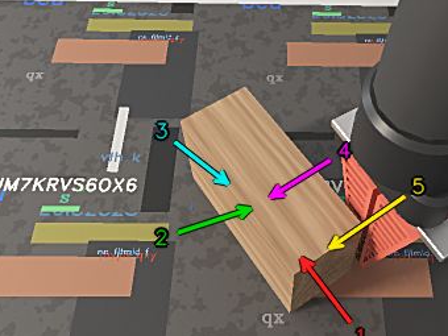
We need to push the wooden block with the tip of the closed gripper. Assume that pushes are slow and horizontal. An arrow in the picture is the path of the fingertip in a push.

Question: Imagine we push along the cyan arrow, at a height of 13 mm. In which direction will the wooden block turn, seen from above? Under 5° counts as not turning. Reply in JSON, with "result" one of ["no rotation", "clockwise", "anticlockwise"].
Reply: {"result": "no rotation"}
